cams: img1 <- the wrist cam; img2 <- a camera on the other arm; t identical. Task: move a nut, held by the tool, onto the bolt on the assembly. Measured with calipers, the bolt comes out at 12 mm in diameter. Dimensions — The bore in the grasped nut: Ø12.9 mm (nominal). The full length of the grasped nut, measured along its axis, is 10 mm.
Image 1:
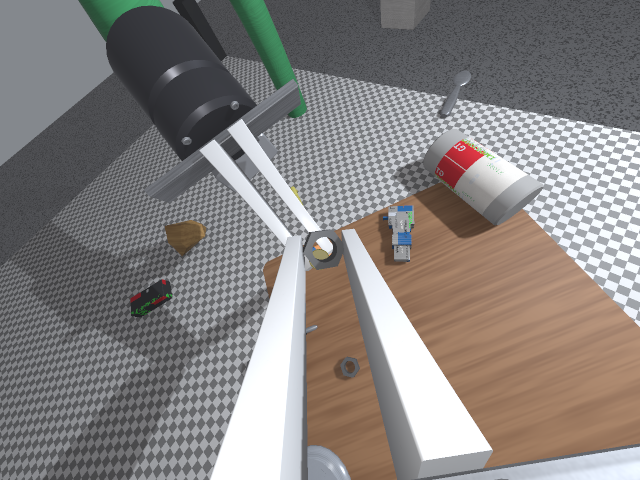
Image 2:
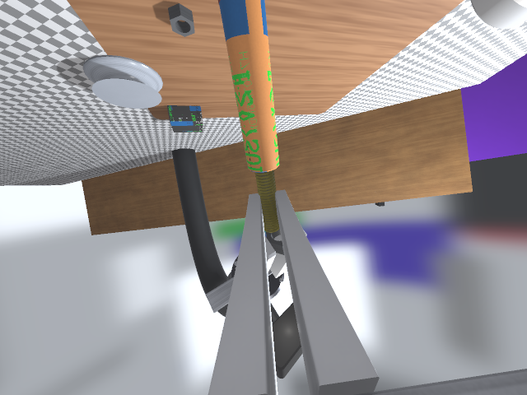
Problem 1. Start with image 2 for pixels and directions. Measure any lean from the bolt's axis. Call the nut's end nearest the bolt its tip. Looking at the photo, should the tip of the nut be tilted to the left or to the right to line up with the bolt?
To the right.
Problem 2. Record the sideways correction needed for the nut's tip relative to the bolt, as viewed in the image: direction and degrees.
Right, 4°
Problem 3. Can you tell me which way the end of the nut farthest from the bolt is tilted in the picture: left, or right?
Right
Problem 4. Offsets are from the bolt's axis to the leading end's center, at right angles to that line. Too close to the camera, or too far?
Too close.
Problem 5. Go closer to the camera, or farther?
Farther.
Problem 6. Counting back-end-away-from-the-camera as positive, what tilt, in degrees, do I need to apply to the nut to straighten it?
-11 degrees
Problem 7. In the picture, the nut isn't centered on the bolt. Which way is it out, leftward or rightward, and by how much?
Rightward, 5.1 mm
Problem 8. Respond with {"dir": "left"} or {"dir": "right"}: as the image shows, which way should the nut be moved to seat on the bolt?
{"dir": "left"}
